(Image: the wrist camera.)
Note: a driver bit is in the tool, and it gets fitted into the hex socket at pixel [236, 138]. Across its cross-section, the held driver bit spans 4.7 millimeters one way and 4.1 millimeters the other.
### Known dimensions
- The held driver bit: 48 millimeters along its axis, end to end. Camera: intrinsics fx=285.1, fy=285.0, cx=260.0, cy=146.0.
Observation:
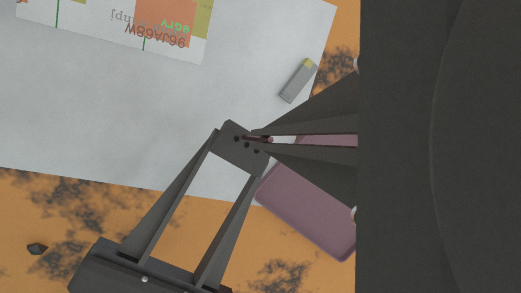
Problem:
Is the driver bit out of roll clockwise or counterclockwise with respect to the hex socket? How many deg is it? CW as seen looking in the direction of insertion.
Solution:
Can't tell exactly from this view: somewhere between 5 degrees clockwise and 35 degrees counterclockwise. A closer look or another angle would help.

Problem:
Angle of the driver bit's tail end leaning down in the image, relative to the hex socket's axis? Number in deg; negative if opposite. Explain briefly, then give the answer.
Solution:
Leading end at (244, 137)
30 mm back along its center line: (259, 138)
If it were straight, that would be at (257, 134)
The difference has a component of 4.5 px down in the image
At about 1.5 px/mm, that's 4.5 / 1.5 = 3.0 mm
Its tail end leans asin(3.0 / 30) = 6° that way, so its leading end points up in the image
Answer: 6

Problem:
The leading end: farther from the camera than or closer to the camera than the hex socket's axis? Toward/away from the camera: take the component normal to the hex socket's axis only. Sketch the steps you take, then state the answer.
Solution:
Leading end at (244, 137), hex socket at (236, 138)
Gap along the axis ≈ 3.2 mm
Pushed straight in, it lands at (243, 137)
Its miss has a component of 6.3 px farther from the camera
Scale that way ≈ 1.25 px/mm
Offset = 6.3 / 1.25 = 5.0 mm
Answer: farther
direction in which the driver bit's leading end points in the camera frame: [-0.38, -0.06, 0.92]
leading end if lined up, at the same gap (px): (237, 138)
